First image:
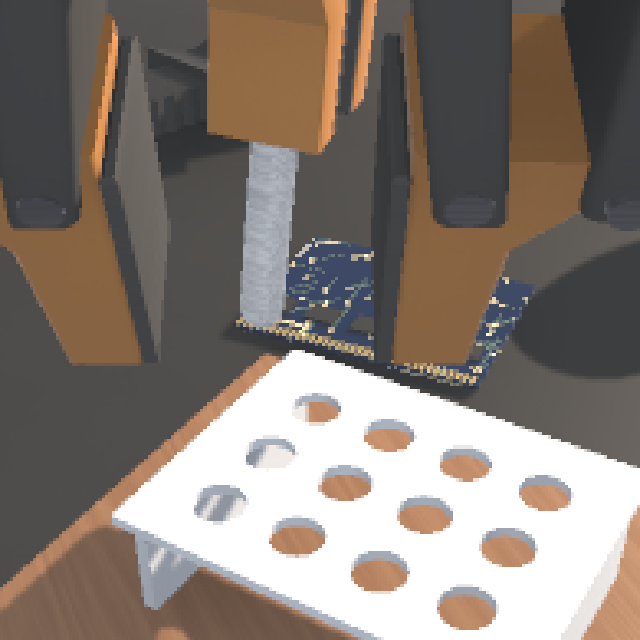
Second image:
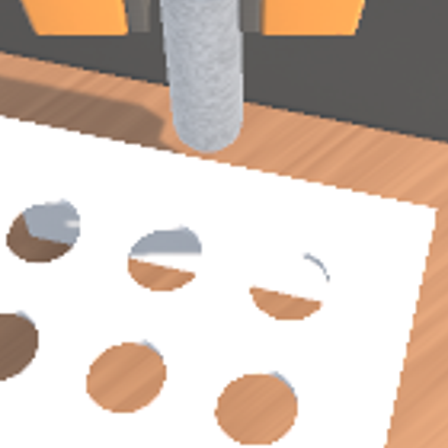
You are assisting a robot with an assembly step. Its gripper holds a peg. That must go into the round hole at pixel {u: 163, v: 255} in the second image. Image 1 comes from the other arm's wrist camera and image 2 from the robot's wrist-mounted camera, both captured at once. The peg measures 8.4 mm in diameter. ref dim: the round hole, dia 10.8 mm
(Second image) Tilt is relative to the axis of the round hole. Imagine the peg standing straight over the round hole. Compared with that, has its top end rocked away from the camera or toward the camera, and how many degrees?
Toward the camera, 6 degrees.

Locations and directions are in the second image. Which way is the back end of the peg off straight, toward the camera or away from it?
Toward the camera, by 6°.

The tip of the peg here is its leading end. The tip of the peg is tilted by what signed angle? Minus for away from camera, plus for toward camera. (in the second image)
-6°

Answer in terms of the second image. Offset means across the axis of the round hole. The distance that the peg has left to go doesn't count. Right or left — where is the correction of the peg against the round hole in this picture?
Left

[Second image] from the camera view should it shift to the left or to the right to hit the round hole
to the left

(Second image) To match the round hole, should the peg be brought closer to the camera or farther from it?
Closer
